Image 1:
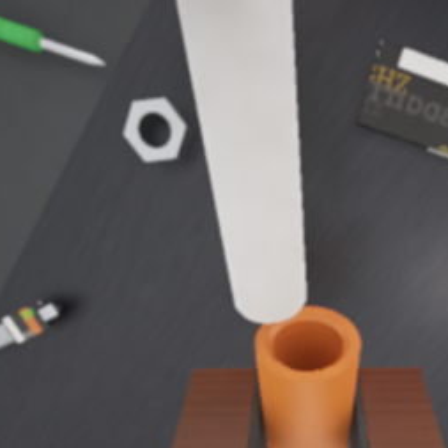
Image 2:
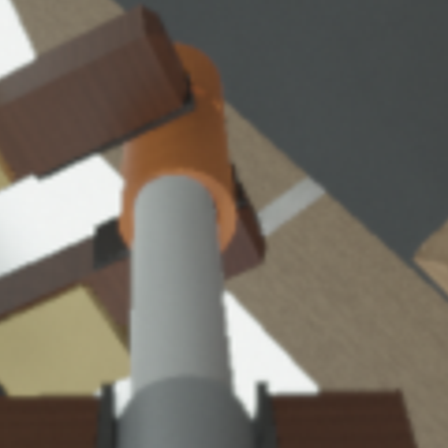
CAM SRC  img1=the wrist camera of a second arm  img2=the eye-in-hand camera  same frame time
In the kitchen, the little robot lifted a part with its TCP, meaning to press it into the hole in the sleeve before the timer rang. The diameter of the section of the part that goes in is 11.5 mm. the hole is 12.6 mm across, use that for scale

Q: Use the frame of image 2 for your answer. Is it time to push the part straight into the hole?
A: No. Tilt the part's rear end 2.7° to the far side, pivoting on its leading end. Shift the part 6 mm to the far side. Then guide it straight in.
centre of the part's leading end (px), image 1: (271, 302)
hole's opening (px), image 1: (307, 340)
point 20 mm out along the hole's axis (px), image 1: (307, 239)
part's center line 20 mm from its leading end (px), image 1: (256, 183)
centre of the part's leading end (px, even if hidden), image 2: (174, 207)
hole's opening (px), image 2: (177, 220)
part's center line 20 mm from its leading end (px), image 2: (178, 287)
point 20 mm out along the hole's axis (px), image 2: (179, 301)
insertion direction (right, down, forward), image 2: [-0.04, -0.64, 0.77]
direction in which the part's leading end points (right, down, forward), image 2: [-0.05, -0.60, 0.80]
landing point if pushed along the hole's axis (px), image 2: (174, 183)
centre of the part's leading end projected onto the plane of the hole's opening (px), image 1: (273, 331)
